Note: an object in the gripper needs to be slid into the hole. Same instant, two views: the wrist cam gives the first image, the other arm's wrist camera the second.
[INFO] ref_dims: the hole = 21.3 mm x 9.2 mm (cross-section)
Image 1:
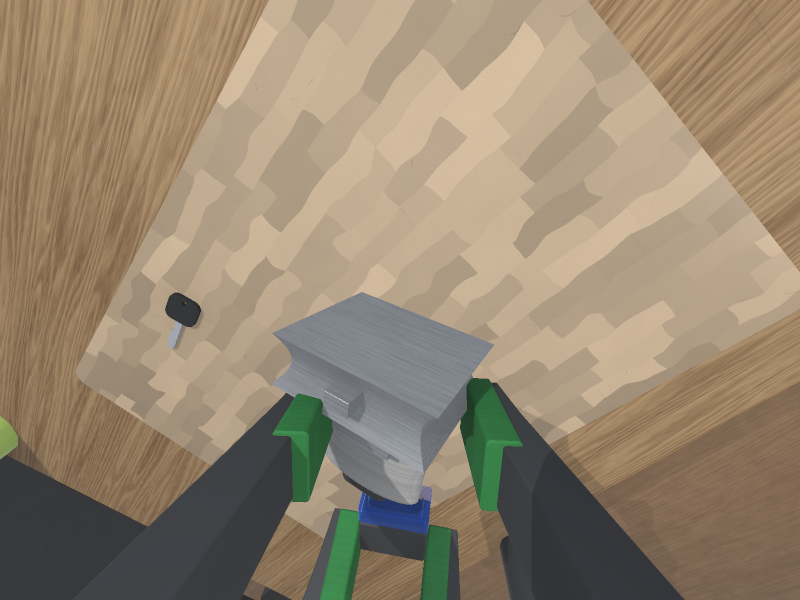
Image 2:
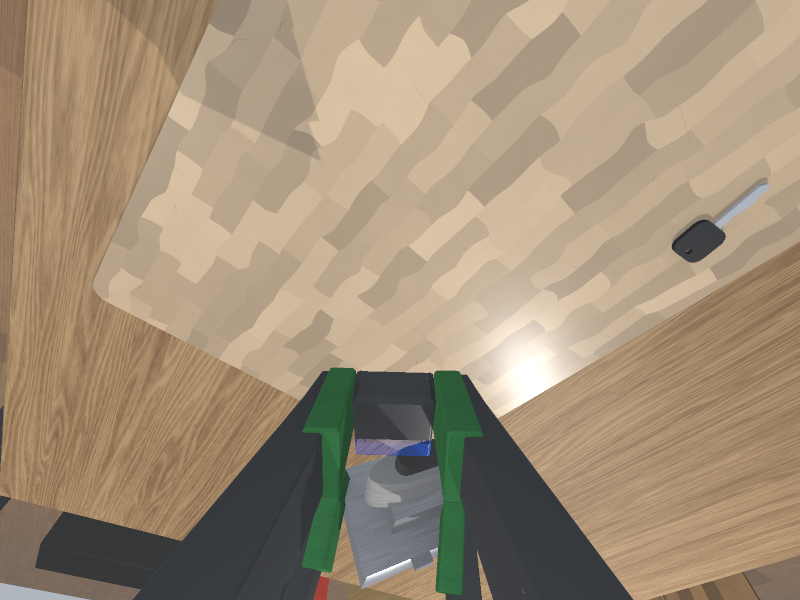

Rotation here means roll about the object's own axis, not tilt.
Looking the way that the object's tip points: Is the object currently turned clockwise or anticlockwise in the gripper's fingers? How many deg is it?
clockwise, 29.0 degrees
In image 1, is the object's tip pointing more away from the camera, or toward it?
away
